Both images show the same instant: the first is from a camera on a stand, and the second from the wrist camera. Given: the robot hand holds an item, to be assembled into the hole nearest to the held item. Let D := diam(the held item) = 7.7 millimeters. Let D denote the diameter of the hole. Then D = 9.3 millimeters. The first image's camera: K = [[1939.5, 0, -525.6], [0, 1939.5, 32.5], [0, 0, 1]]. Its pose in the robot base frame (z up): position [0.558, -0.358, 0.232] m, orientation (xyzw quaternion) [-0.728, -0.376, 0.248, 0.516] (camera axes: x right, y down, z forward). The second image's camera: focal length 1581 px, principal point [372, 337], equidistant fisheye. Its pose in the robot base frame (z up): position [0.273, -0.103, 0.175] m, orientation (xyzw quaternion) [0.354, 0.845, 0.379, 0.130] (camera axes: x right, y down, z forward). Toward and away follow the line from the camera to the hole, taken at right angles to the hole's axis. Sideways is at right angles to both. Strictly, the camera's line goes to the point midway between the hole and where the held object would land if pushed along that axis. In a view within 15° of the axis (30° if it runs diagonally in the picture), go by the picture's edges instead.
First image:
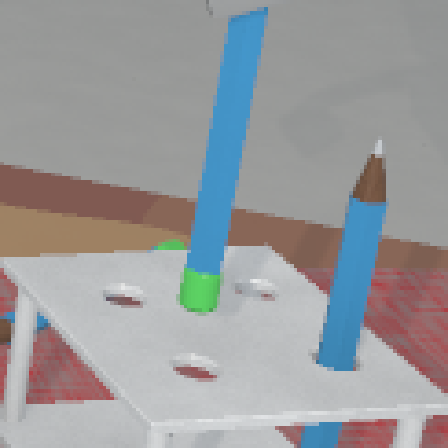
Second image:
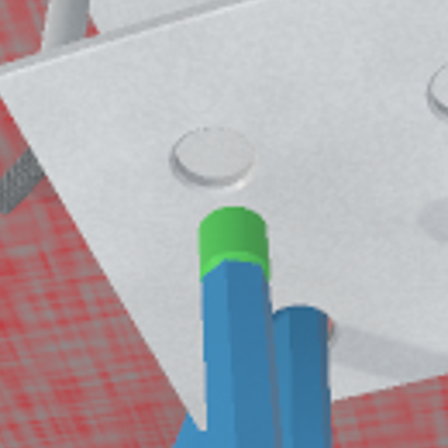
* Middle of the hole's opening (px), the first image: [196, 367]
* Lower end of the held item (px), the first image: [196, 307]
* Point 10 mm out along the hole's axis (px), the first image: [203, 324]
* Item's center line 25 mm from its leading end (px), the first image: [216, 194]
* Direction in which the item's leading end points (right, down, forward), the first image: [-0.05, 0.95, 0.30]
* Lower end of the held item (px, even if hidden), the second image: [232, 225]
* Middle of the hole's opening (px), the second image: [214, 161]
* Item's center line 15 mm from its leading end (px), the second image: [238, 324]
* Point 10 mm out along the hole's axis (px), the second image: [211, 219]
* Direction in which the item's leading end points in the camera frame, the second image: [-0.10, -0.74, 0.66]
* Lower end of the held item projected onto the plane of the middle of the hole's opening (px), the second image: [233, 153]
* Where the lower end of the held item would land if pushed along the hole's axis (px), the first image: [187, 360]

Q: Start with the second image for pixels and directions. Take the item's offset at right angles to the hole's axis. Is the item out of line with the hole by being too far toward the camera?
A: Yes

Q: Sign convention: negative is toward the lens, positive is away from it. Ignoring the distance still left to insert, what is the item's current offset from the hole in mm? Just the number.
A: -1

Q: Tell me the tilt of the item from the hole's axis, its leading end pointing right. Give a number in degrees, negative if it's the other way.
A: -3

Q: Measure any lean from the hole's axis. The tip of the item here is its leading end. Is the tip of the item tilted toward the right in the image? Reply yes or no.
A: no

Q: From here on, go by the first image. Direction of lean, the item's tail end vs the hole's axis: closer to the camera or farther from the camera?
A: Farther

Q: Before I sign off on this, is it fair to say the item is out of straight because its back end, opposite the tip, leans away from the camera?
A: Yes
